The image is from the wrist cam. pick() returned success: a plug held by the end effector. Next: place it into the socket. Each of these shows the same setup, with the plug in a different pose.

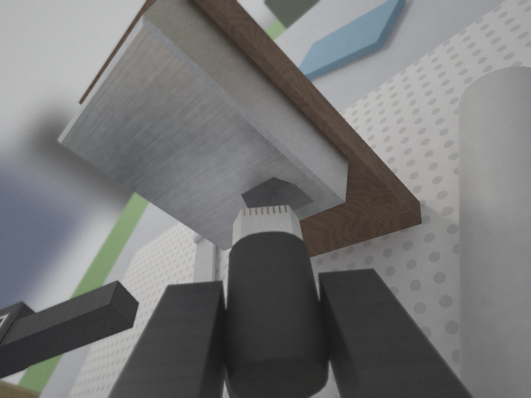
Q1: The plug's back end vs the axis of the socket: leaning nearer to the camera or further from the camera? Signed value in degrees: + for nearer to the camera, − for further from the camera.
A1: 18
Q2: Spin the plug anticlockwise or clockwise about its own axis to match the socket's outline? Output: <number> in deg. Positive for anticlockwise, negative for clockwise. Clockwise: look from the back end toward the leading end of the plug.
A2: 40
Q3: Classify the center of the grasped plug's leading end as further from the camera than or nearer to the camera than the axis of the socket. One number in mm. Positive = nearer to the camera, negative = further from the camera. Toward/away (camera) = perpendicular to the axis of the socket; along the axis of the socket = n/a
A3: -5.1
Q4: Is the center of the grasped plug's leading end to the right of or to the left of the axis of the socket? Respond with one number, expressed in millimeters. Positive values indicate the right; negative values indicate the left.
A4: -0.3
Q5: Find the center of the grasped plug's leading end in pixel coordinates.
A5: (266, 224)
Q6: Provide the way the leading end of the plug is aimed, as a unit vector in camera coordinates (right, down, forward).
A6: [-0.04, -0.56, 0.82]
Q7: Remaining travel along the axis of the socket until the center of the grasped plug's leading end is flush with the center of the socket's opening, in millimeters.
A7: 6.5 mm

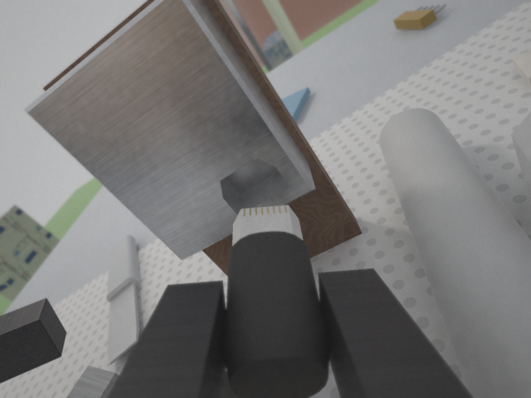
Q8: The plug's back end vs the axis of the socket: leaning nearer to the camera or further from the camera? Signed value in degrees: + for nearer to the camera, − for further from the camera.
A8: -2
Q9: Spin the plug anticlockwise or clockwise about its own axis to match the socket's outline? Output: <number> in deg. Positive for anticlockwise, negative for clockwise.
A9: 29
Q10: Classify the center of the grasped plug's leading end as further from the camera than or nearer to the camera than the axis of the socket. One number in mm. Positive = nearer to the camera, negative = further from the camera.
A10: -6.8
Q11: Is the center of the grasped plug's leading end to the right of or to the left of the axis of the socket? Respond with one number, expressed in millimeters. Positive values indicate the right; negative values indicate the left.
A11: 4.7
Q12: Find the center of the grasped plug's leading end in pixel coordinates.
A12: (266, 224)
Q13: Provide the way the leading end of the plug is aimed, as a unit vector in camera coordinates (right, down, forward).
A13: [-0.04, -0.56, 0.82]
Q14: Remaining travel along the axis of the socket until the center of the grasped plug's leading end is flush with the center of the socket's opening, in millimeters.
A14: 12.5 mm

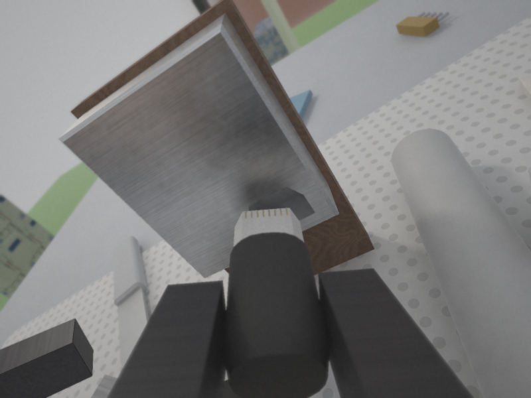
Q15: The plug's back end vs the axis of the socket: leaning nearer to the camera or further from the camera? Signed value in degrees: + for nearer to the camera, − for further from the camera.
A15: 2
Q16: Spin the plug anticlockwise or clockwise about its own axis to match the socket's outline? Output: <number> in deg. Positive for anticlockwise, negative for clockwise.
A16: 27
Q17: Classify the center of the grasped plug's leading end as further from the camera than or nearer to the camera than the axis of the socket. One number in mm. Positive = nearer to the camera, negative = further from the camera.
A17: 2.2
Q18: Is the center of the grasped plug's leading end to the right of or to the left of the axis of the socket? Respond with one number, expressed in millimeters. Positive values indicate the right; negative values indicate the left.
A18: -4.1
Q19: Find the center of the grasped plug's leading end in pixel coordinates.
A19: (267, 227)
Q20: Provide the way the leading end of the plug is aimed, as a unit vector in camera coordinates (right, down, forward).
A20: [-0.03, -0.53, 0.85]
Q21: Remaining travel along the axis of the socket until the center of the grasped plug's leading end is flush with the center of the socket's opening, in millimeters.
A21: 10.6 mm

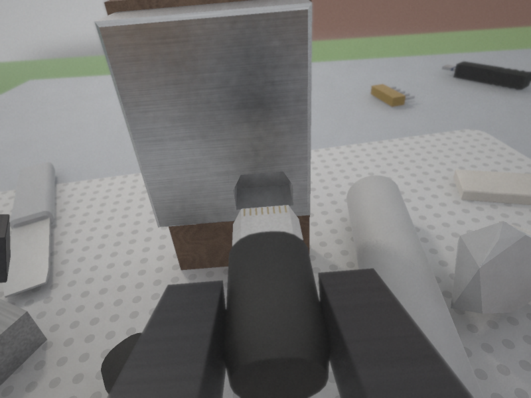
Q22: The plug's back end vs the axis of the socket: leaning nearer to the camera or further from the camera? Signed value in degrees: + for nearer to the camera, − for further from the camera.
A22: 0
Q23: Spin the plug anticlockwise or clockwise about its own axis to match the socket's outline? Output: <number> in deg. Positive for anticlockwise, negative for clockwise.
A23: 0
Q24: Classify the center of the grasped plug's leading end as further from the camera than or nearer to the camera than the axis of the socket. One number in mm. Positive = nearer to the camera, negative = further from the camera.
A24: 0.0
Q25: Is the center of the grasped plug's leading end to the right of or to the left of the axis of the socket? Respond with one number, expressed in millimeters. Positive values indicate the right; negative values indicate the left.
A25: 0.0
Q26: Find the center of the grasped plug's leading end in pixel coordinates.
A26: (266, 224)
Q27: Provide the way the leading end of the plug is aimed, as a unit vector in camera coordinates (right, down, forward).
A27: [-0.04, -0.56, 0.82]
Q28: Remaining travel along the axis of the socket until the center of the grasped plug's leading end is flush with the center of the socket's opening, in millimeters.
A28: 19.4 mm
